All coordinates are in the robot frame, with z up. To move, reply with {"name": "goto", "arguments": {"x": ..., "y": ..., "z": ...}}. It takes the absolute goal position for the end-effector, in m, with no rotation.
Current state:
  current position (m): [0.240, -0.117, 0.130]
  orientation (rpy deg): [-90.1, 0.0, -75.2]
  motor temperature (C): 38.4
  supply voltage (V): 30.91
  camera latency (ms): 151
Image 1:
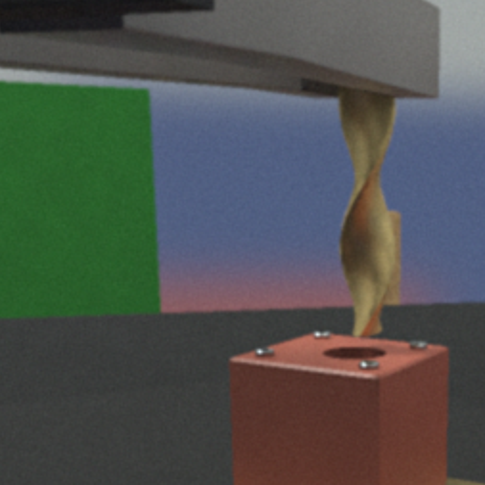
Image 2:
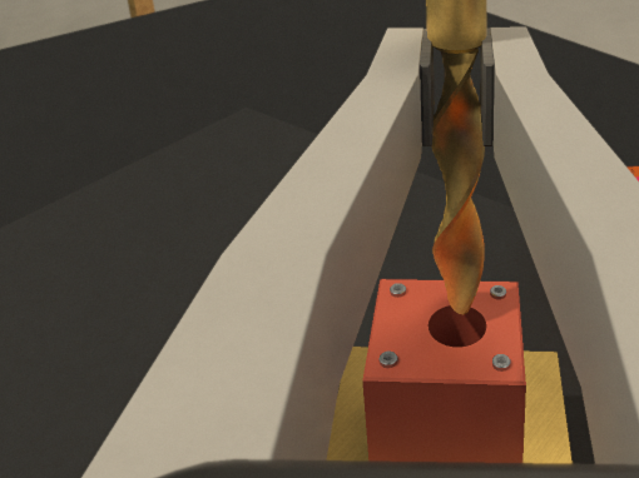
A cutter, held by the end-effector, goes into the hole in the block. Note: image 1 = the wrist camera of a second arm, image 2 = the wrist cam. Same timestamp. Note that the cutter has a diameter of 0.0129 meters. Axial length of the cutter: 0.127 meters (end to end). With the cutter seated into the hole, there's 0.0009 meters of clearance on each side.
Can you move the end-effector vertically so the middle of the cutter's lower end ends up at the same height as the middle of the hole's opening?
{"name": "goto", "arguments": {"x": 0.240, "y": -0.117, "z": 0.126}}
